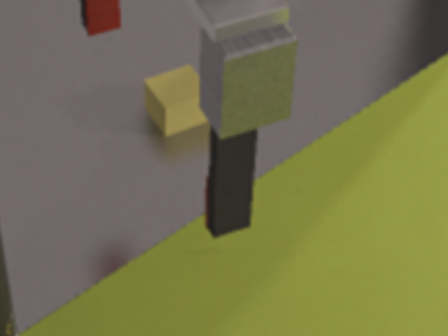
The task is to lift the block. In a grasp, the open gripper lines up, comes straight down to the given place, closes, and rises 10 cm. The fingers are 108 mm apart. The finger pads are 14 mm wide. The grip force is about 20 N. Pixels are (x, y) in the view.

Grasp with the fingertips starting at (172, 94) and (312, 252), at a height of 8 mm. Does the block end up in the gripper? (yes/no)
no
